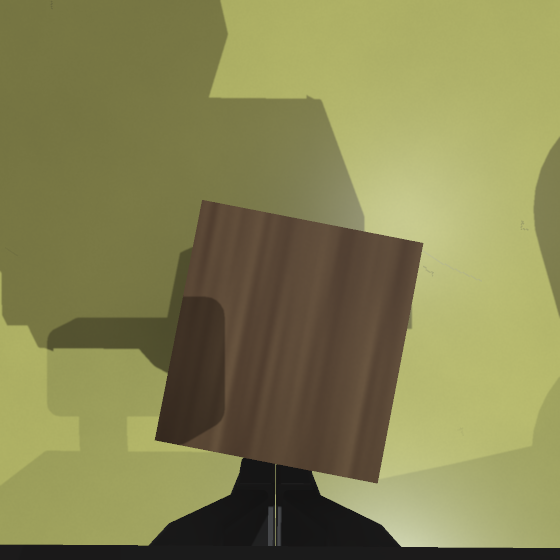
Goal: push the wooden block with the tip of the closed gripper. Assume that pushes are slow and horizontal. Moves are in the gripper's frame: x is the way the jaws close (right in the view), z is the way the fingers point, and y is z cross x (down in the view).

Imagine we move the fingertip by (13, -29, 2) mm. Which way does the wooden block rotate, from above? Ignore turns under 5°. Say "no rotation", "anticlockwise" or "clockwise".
anticlockwise

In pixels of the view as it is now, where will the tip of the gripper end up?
(324, 389)

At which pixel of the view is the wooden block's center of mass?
(287, 329)

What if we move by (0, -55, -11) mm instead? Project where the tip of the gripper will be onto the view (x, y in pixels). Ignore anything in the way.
(277, 303)

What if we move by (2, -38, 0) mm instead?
(285, 360)

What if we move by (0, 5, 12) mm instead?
(275, 491)

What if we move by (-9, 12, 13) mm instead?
(244, 510)
